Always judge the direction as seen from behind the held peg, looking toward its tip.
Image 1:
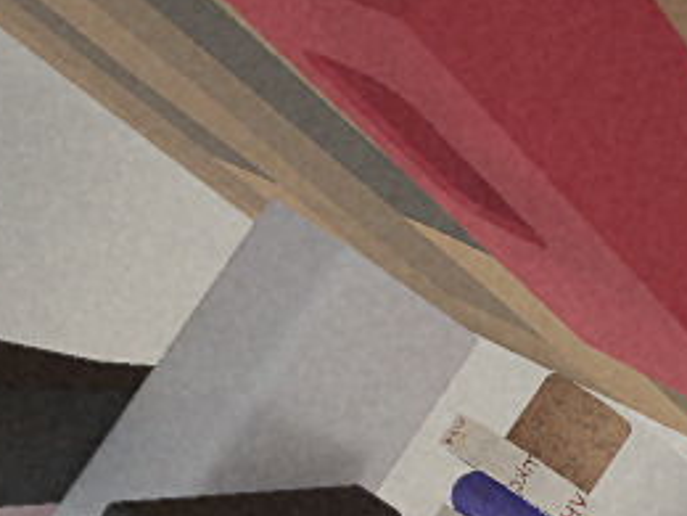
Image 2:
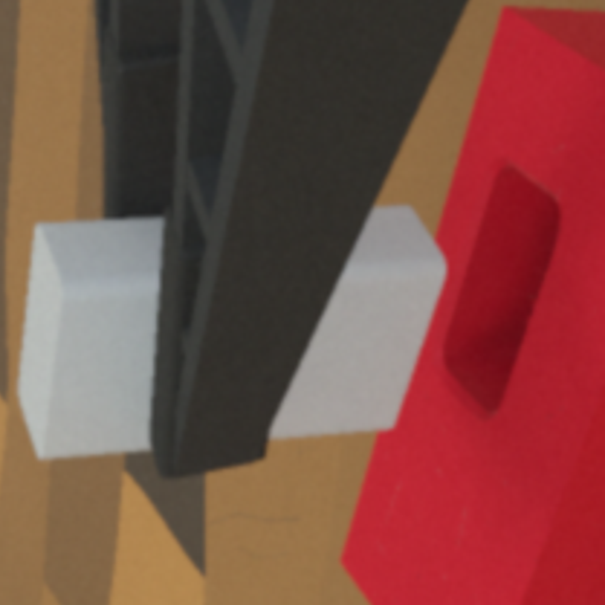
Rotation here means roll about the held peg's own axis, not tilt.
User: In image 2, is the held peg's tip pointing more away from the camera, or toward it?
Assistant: away
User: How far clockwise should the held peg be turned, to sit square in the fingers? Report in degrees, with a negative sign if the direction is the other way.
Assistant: 14
